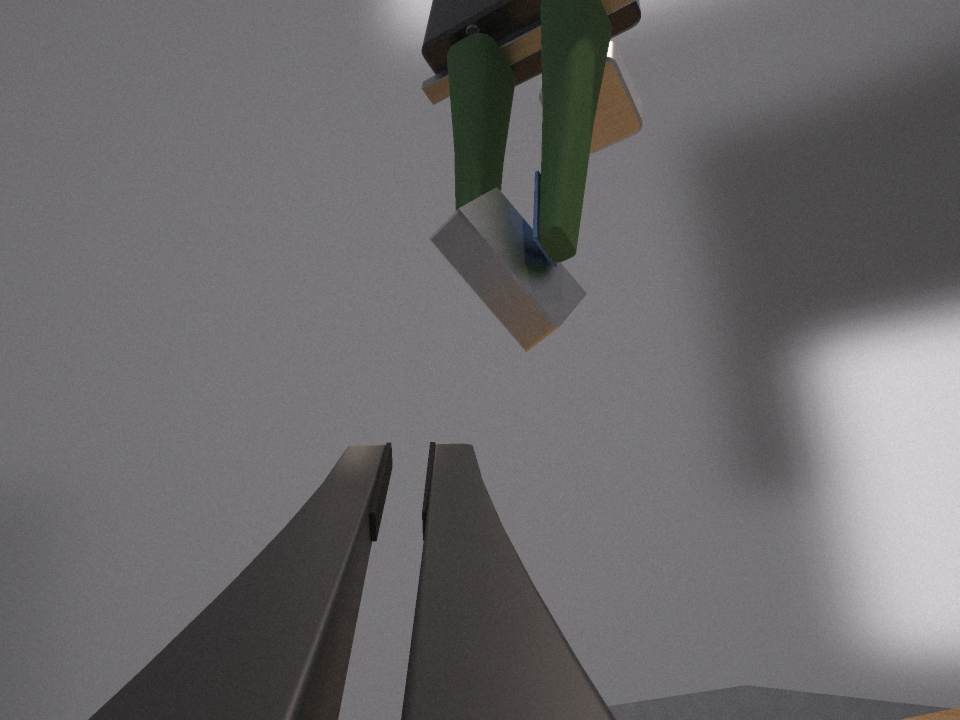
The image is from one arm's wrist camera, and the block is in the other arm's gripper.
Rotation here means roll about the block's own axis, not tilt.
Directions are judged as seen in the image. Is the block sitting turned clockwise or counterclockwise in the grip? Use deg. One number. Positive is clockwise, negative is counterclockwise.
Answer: -19
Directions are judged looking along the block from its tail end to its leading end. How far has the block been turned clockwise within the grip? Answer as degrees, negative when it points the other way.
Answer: 19
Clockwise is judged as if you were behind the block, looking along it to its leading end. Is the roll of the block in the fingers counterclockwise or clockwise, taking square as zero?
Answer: Clockwise
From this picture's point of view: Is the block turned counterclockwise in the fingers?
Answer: Yes
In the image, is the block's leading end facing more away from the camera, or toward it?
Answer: Toward
